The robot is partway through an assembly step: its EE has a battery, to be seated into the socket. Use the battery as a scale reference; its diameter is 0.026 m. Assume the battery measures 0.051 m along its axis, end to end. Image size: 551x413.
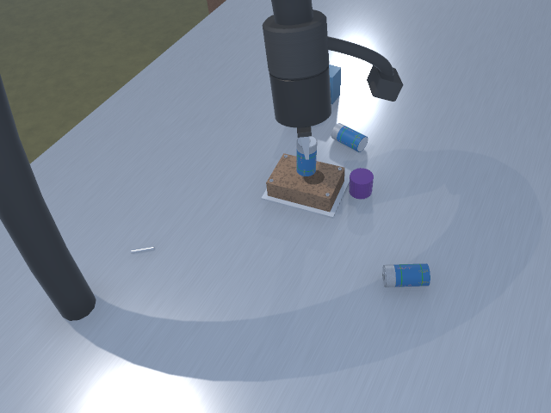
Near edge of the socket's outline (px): (314,184)
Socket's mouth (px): (314,177)
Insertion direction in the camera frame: [0.07, 0.67, 0.74]
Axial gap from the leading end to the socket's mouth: 13.3 mm
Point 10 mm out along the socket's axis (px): (313,171)
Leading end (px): (306,169)
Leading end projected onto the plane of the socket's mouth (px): (306,177)
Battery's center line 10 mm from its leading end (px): (306,164)
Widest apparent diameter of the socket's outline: 21 px
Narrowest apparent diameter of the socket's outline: 14 px
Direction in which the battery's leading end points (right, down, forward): [0.03, 0.68, 0.74]
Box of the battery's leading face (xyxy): [296, 163, 315, 176]
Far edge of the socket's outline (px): (313,170)
